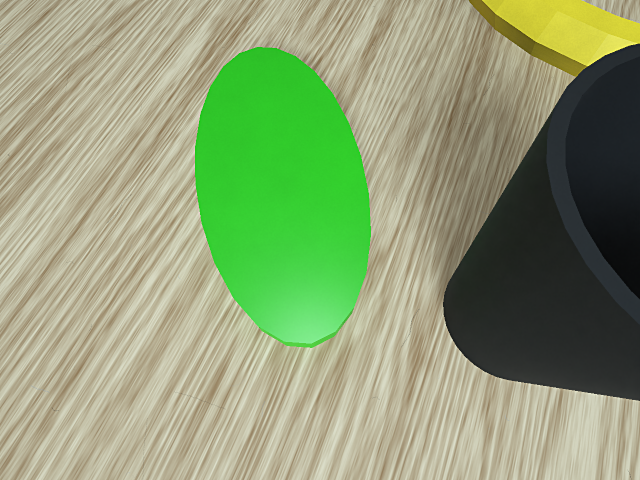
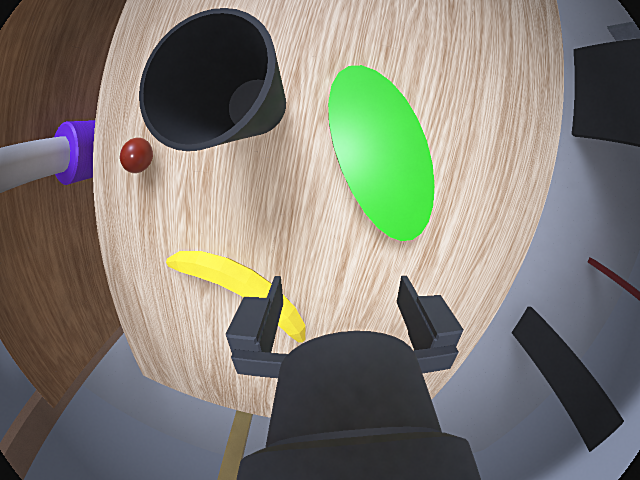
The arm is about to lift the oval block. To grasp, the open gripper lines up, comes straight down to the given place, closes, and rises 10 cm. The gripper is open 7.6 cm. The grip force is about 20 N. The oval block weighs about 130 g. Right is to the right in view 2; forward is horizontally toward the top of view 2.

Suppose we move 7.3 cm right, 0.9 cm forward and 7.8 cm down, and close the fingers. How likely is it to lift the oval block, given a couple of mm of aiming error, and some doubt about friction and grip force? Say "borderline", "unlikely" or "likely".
unlikely

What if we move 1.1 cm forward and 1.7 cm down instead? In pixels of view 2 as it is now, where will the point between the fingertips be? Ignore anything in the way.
(340, 263)

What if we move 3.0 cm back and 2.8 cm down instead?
(338, 302)

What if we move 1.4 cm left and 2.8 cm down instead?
(320, 269)

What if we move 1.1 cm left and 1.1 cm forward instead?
(323, 275)
